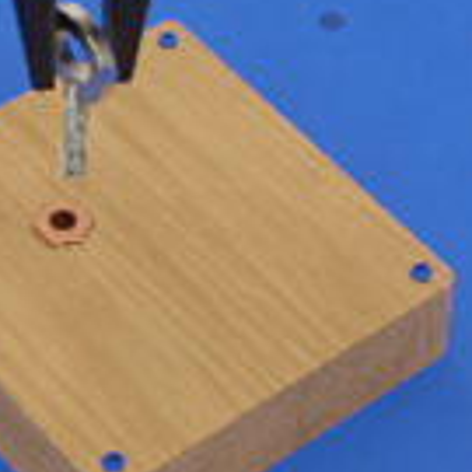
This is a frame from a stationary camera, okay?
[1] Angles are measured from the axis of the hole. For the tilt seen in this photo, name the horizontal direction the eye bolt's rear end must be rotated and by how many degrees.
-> Left, 2°
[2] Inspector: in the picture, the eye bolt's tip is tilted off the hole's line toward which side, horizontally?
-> Left
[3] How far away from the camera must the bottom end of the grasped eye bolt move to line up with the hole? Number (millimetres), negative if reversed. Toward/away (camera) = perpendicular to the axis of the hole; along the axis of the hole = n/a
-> 1.0
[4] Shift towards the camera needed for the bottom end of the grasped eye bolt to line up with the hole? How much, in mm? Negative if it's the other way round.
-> -1.0
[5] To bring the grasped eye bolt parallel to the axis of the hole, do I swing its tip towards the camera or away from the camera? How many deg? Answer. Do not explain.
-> 1° towards
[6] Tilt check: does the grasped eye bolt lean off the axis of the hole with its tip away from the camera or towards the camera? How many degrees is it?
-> 1° away
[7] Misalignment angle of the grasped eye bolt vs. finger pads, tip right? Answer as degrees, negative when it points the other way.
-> -2
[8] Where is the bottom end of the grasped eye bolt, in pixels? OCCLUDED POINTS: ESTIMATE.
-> [73, 171]
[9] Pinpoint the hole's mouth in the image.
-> [62, 220]
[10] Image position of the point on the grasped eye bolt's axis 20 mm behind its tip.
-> [76, 100]
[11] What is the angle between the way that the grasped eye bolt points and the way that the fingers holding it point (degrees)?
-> 3
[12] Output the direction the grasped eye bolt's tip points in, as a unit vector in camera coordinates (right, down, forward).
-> [-0.13, 0.73, 0.67]
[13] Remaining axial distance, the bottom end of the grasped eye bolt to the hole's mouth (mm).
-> 15.1 mm
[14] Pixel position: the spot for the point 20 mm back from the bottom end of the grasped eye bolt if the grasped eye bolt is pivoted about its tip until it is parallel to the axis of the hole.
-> [72, 98]
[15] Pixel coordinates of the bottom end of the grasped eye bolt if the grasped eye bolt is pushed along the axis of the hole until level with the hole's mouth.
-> [73, 223]
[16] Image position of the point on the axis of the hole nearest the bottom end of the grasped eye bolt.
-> [62, 167]
